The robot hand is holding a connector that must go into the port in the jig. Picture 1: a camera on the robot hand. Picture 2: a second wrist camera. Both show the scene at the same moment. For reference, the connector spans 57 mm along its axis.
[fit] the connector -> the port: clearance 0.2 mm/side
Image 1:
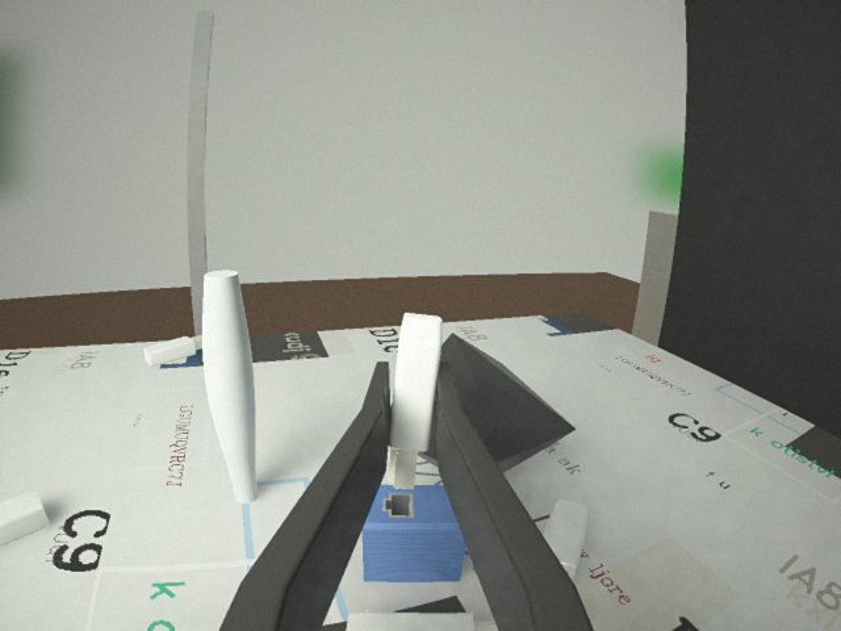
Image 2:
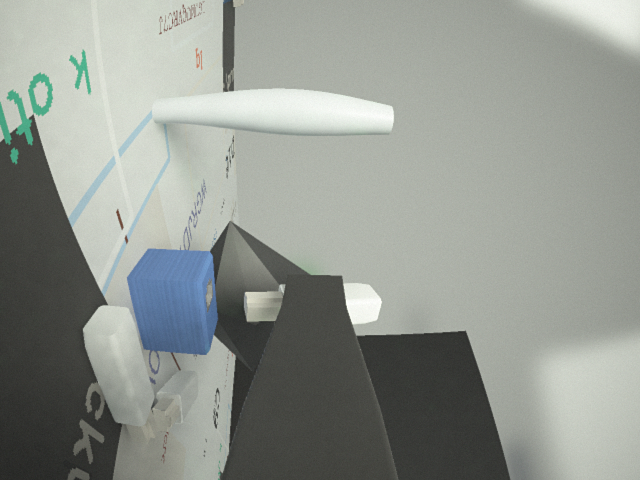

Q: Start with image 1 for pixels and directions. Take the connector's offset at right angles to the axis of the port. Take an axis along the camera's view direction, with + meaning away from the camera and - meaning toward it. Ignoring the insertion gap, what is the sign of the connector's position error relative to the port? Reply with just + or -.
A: -
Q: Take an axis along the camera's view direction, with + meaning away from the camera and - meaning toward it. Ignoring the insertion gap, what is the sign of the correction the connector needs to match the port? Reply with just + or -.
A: +
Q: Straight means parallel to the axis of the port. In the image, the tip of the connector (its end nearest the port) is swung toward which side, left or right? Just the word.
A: left
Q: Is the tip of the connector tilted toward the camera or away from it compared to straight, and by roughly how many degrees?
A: Toward the camera, 11°
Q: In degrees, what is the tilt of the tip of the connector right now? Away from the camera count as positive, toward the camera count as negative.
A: -11°
